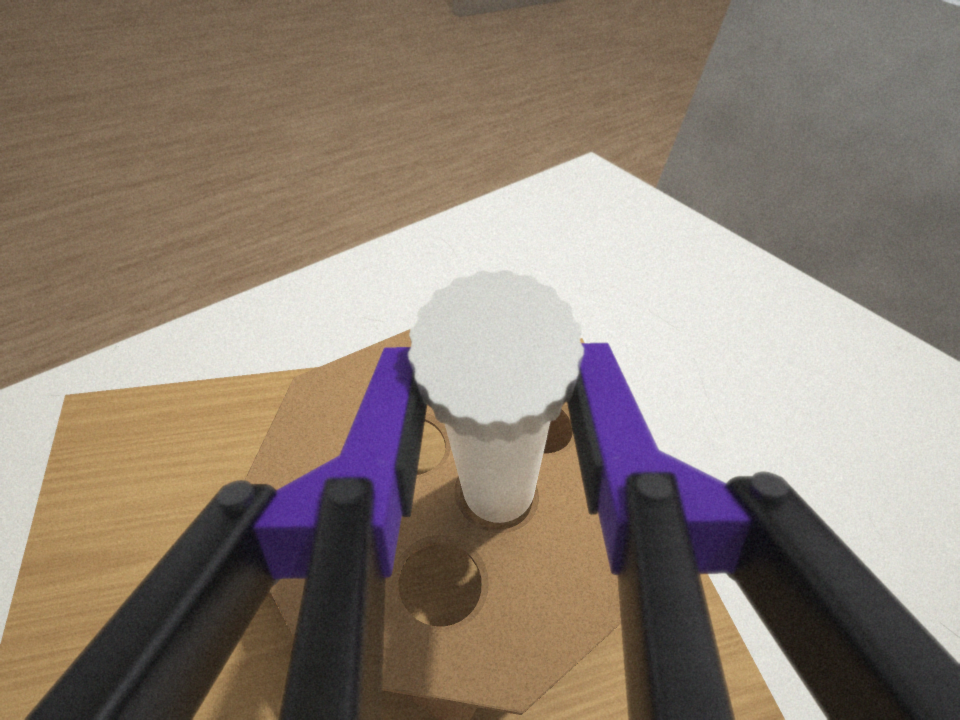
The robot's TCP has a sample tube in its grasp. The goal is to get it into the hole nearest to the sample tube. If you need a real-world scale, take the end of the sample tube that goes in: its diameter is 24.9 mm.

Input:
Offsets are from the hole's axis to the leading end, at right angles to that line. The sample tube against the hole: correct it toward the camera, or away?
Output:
away
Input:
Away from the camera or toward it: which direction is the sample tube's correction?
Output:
Away from the camera.
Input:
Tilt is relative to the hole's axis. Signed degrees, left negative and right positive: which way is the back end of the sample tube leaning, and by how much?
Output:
-4°
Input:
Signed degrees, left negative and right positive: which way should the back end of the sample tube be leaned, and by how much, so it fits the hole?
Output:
+4°
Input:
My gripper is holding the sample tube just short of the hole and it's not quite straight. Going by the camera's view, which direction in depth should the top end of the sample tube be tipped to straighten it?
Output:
Away from the camera
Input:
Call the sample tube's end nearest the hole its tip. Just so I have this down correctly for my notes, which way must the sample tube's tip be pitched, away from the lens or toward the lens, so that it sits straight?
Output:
Toward
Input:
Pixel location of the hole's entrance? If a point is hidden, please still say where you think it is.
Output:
[497, 492]
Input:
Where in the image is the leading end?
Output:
[498, 486]
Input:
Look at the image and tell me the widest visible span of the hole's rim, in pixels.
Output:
74 px
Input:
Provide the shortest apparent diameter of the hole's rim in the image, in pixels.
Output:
65 px
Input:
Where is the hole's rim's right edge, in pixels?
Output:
[532, 504]
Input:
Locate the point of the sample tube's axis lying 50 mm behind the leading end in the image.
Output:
[497, 440]
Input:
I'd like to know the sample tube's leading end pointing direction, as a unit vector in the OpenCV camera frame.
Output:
[0.04, 0.45, 0.89]
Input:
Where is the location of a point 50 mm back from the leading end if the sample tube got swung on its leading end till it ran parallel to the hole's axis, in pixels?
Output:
[526, 396]
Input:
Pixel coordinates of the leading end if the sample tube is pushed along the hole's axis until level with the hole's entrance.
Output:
[496, 494]
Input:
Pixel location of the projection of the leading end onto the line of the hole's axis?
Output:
[499, 484]
